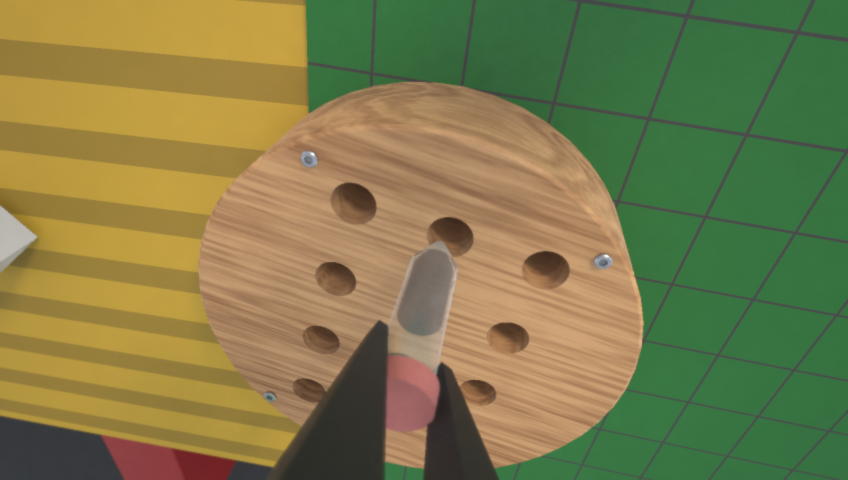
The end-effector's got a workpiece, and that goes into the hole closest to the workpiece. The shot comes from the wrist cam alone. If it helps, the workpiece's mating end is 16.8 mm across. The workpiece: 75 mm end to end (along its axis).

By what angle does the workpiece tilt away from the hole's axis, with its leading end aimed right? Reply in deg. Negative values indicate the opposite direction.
0
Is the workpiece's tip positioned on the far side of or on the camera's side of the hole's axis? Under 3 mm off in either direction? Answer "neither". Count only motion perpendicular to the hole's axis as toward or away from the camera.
neither
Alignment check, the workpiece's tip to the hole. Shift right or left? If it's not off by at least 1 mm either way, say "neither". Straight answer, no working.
Right
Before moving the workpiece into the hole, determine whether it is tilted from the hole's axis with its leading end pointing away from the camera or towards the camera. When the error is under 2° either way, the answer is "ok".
ok
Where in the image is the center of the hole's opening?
(450, 237)
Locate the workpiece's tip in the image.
(439, 245)
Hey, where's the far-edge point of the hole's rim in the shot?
(444, 256)
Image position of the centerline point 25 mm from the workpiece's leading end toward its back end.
(428, 286)
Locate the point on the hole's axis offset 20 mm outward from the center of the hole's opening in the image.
(442, 267)
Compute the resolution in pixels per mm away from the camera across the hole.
2.2
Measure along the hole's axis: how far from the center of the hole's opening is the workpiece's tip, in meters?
0.0080 m
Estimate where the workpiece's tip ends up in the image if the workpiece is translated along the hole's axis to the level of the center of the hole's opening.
(443, 234)
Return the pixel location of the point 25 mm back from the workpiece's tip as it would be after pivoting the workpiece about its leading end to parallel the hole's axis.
(428, 286)
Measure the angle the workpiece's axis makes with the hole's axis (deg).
0
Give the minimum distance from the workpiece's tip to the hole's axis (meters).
0.0030
